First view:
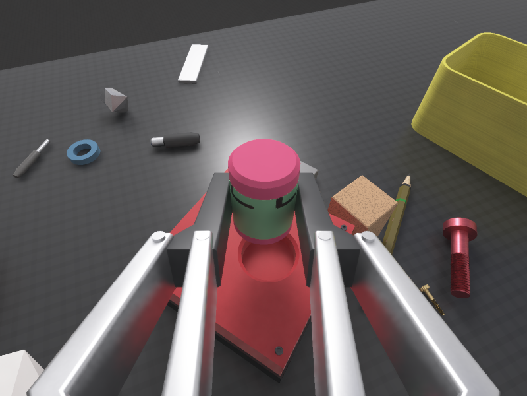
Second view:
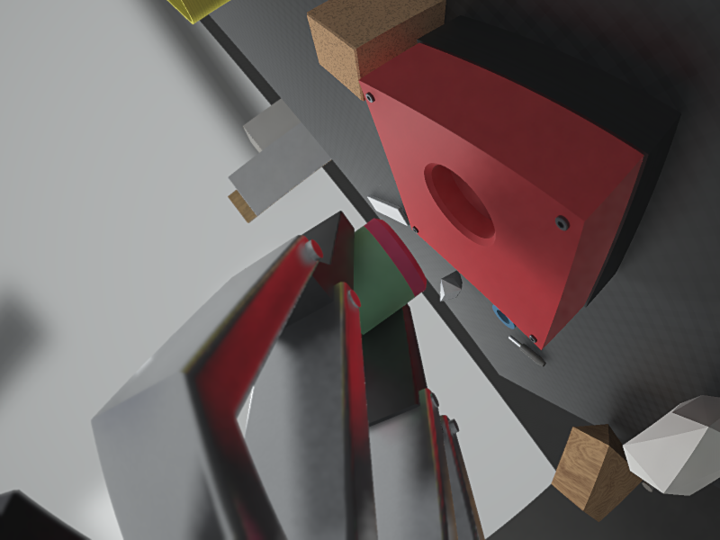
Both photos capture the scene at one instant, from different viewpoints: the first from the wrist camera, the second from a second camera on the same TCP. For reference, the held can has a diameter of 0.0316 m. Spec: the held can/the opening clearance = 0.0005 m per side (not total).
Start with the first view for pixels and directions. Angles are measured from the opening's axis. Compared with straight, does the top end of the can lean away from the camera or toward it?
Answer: away
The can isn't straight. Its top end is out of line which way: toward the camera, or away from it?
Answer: away
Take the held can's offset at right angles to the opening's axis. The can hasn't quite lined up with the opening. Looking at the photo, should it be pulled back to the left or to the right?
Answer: It should be pulled back to the right.
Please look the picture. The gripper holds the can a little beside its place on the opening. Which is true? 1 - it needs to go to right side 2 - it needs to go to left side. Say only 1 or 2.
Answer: 1
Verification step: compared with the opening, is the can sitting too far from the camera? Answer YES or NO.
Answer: YES
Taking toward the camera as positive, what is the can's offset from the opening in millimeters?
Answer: -6.2 mm
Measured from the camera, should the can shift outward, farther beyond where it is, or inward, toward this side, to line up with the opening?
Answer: Inward
